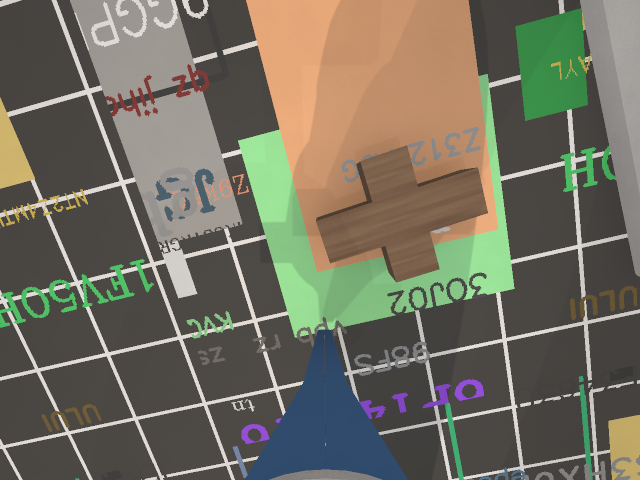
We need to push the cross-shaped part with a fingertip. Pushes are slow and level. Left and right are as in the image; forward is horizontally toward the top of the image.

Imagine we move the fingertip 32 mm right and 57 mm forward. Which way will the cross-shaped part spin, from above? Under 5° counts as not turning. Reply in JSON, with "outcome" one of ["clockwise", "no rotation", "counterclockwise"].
{"outcome": "no rotation"}
